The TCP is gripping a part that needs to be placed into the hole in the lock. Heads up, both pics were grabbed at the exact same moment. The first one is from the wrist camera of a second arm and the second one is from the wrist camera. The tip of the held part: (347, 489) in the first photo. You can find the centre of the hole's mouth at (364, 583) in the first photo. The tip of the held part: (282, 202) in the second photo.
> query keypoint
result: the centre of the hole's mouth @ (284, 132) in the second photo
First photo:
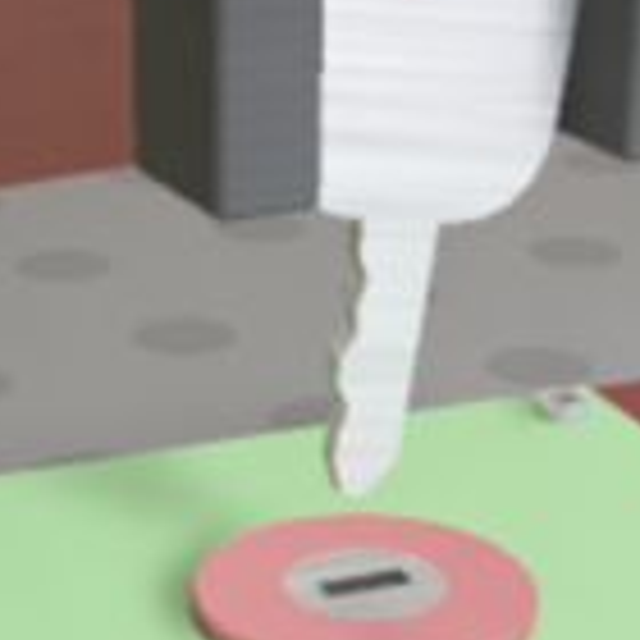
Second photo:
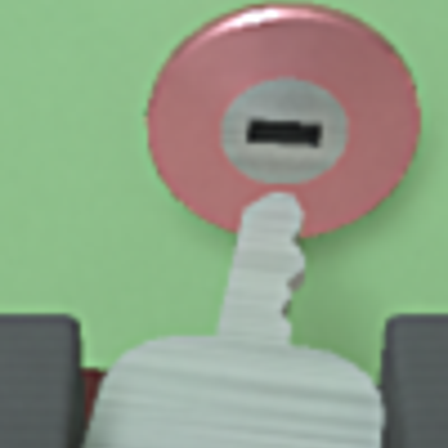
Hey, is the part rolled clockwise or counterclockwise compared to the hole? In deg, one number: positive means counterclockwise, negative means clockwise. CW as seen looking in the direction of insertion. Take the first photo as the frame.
5
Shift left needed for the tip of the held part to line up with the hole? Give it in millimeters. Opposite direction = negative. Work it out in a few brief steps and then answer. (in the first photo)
Tip at (347, 489), hole at (364, 583)
Gap along the axis ≈ 6.4 mm
Pushed straight in, it lands at (345, 563)
Its miss has a component of 19.7 px left
Scale that way ≈ 12.68 px/mm
Offset = 19.7 / 12.68 = 1.6 mm
Final answer: -1.6
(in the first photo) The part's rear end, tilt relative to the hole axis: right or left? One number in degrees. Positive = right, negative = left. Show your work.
Tip at (347, 489)
30 mm back along its center line: (412, 102)
If it were straight, that would be at (358, 106)
The difference has a component of 55.0 px right
At about 13.81 px/mm, that's 55.0 / 13.81 = 4.0 mm
Its rear end leans asin(4.0 / 30) = 8° that way, so its tip points left
Final answer: 8
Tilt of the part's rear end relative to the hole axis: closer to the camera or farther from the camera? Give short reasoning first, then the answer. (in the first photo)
If it were straight, the part would be seen about 66° from end-on
It's seen about 72° from end-on
Its rear end leans 72 - 66 = 6° farther from the camera, so its tip points closer to the camera
Final answer: Farther
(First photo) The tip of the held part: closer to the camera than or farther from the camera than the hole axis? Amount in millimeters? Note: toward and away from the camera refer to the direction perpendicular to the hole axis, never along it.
3.5 mm farther
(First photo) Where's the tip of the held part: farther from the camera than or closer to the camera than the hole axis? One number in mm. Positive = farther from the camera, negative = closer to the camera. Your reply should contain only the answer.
3.5
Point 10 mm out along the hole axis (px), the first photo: (368, 465)
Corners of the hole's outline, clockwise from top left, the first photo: (313, 583), (400, 568), (415, 583), (328, 598)
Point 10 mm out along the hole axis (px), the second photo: (290, 192)
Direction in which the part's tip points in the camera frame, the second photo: [0.17, -0.62, 0.76]
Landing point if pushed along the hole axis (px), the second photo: (279, 164)
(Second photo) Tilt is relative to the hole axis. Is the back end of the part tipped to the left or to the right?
left
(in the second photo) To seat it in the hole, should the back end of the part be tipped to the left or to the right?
right
